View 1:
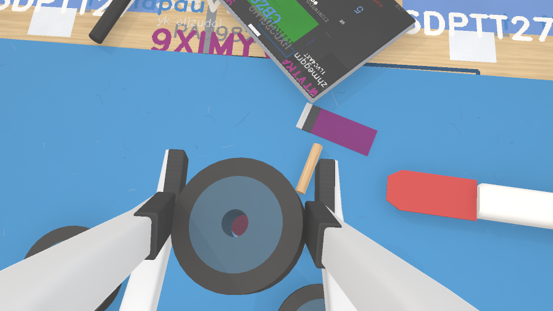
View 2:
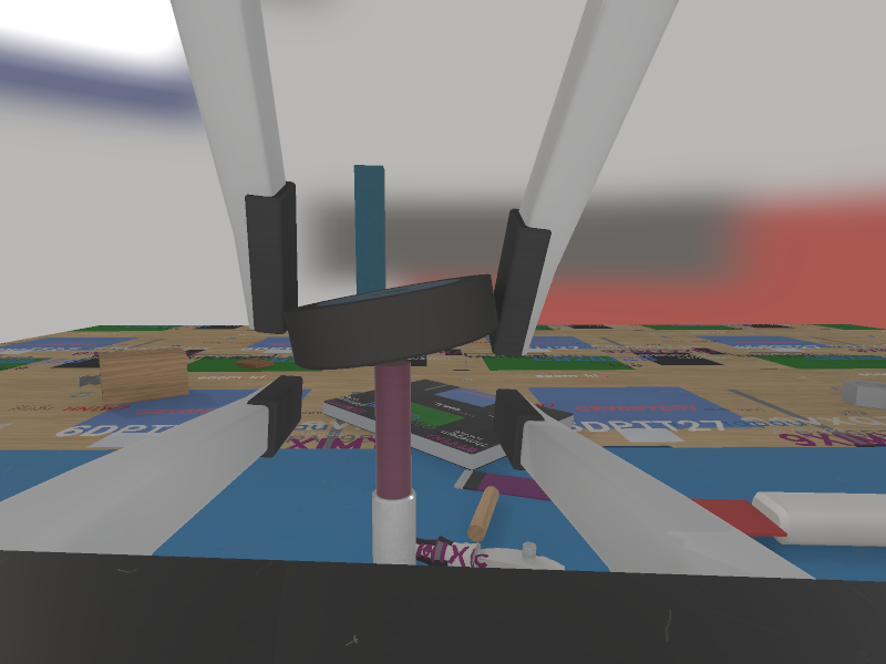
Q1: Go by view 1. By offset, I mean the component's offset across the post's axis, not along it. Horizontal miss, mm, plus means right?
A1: 1.6 mm
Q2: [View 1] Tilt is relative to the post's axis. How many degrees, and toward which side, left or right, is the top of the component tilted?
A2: 10 degrees, left
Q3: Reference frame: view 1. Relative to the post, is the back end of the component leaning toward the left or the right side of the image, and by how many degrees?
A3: Toward the left side, 10 degrees
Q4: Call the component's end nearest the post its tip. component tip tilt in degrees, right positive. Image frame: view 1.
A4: 10
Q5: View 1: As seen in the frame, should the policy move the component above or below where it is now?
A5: Above
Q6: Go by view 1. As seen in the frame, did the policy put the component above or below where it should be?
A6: Below
